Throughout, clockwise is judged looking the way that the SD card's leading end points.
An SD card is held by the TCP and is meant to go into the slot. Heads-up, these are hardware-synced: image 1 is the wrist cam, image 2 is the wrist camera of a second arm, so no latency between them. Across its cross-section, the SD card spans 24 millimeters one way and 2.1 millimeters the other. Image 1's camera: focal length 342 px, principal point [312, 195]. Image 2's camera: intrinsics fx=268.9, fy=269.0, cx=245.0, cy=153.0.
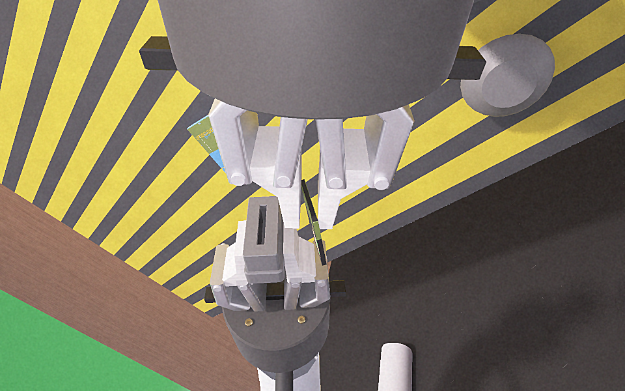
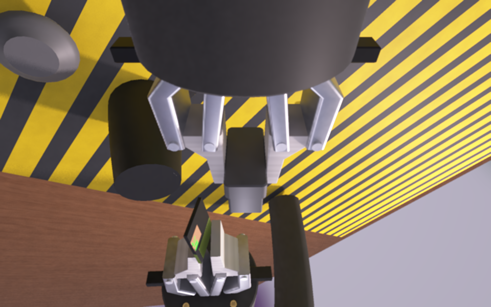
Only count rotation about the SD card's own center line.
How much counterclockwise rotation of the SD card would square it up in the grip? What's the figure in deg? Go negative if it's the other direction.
-15
